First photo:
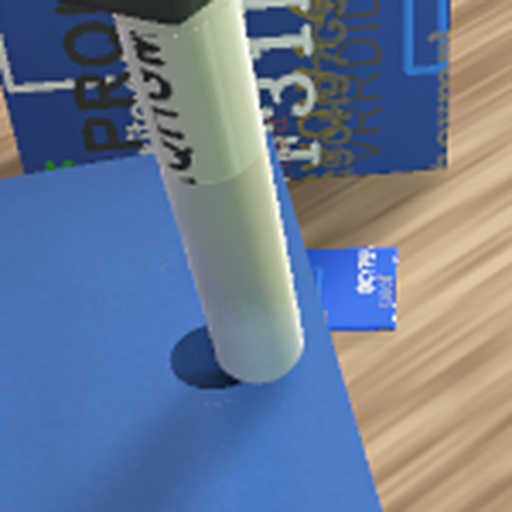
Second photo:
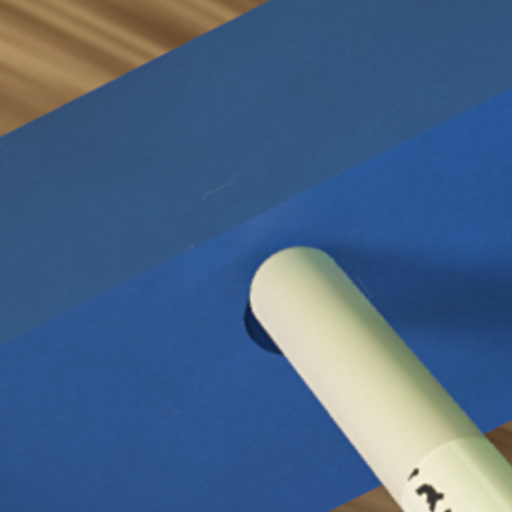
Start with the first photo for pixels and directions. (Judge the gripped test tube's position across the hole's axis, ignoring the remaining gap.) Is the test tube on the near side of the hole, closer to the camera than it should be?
Yes
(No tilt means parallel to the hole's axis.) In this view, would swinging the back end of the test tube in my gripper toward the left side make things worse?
Yes
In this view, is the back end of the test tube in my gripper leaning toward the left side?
Yes
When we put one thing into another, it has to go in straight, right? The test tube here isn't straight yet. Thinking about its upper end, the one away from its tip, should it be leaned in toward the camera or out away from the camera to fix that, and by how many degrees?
Out away from the camera, 14 degrees.
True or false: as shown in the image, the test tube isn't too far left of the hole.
True
